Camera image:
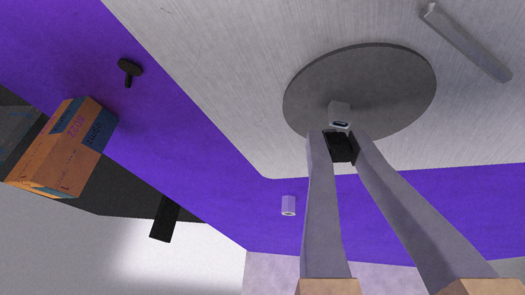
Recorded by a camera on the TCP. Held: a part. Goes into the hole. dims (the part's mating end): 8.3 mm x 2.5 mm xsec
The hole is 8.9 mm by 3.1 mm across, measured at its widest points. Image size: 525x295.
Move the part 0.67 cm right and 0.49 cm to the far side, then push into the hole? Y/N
No. Swing the part's rear end 11° left and 17° to the far side, pivoting on its tip. Roll it 14° clockwise, as seen from its rear end. Then make that move, and slide it straight in.
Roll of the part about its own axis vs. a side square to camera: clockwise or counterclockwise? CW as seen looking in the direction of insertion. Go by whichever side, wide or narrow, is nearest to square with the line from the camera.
Clockwise
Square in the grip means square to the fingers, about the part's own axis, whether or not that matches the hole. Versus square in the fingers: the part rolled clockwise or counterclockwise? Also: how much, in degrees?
Hard to tell from this view: probably between 24° clockwise and 7° counterclockwise. A closer look or another angle would help.
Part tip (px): x=329, y=130
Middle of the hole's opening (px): x=340, y=124
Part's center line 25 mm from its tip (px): x=340, y=157
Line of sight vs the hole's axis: 53°
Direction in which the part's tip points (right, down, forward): [0.00, -0.64, 0.76]
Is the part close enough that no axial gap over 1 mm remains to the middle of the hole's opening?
No
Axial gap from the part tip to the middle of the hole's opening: 0.75 cm
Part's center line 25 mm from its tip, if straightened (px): x=332, y=166
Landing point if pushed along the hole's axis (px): x=329, y=120
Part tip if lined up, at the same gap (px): x=341, y=133
